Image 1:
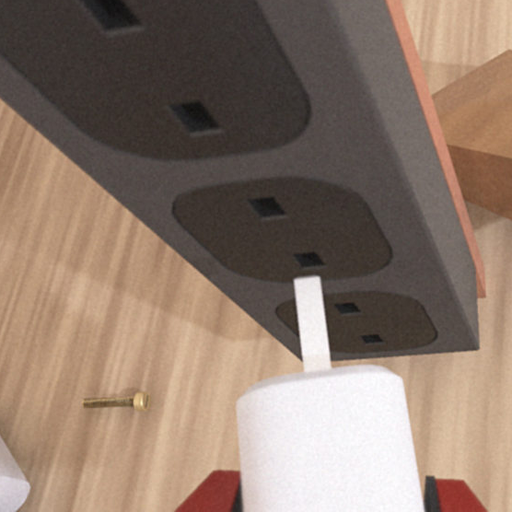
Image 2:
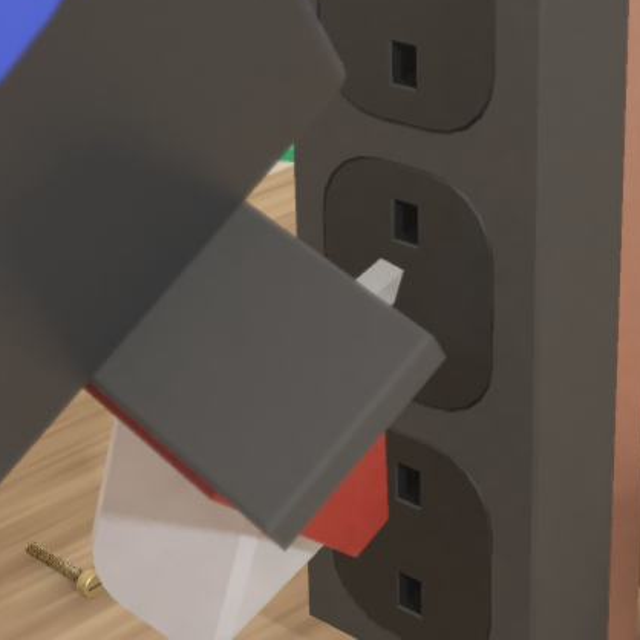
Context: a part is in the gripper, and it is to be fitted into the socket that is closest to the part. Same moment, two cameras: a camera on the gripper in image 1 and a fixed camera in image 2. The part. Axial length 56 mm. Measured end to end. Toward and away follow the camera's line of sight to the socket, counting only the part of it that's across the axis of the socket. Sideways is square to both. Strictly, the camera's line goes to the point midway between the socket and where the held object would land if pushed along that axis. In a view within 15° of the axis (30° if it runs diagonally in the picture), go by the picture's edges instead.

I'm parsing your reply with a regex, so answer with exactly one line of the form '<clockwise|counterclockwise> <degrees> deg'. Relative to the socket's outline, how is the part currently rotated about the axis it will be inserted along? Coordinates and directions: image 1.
clockwise 17.1 deg
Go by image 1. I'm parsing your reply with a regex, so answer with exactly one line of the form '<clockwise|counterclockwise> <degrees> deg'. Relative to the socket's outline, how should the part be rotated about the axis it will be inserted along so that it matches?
counterclockwise 17.1 deg
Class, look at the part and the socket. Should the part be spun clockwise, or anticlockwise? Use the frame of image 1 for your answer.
anticlockwise
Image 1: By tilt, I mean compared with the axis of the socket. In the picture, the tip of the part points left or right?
left
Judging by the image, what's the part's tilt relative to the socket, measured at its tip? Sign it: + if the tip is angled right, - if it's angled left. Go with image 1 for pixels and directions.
-8.7°
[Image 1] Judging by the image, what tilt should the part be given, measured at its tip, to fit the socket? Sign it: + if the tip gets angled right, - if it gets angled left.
8.7°
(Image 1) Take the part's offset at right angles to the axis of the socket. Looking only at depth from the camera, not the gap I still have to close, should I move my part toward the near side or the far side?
Toward the near side.
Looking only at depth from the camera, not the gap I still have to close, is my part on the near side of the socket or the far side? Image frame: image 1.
It's on the far side.
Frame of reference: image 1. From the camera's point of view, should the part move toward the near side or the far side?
Toward the near side.
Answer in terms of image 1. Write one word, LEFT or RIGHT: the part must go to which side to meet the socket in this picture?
LEFT
